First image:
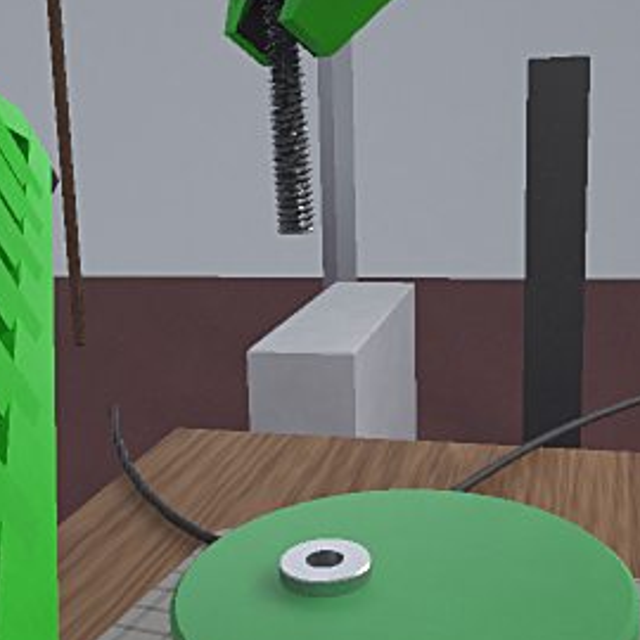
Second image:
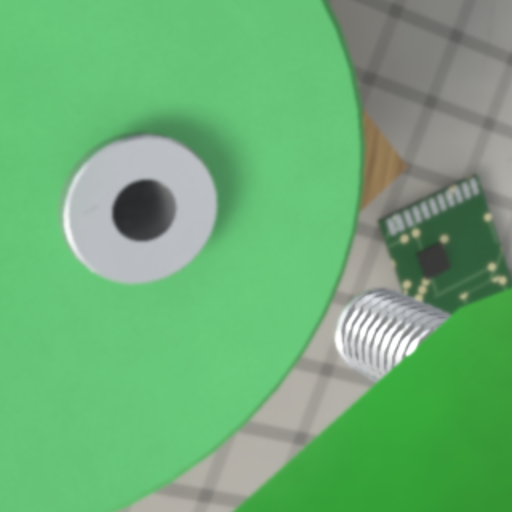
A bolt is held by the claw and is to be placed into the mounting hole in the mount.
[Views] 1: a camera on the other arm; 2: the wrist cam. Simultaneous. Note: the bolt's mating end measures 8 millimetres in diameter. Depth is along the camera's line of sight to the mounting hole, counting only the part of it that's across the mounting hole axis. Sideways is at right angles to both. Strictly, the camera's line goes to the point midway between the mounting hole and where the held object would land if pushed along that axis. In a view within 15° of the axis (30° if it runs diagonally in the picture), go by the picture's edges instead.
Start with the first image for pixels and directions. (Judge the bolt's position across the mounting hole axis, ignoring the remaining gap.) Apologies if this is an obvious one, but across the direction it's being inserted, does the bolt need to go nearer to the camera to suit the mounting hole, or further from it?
further

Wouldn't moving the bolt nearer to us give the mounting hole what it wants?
No

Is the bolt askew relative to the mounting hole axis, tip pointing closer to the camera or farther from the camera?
Farther

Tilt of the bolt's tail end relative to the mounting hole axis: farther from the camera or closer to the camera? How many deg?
Closer, 2°

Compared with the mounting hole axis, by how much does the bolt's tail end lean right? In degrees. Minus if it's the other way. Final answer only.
1
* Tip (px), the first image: [296, 231]
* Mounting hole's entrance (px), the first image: [324, 558]
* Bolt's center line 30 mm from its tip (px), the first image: [286, 80]
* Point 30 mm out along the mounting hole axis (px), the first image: [313, 432]
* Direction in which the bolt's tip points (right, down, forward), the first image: [0.08, 0.96, 0.28]
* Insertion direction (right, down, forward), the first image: [0.10, 0.96, 0.25]
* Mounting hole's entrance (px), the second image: [144, 210]
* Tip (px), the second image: [374, 329]
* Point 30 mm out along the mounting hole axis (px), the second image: [217, 251]
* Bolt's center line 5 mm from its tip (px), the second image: [397, 340]
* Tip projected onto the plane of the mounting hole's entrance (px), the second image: [143, 201]
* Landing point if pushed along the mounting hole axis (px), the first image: [325, 561]
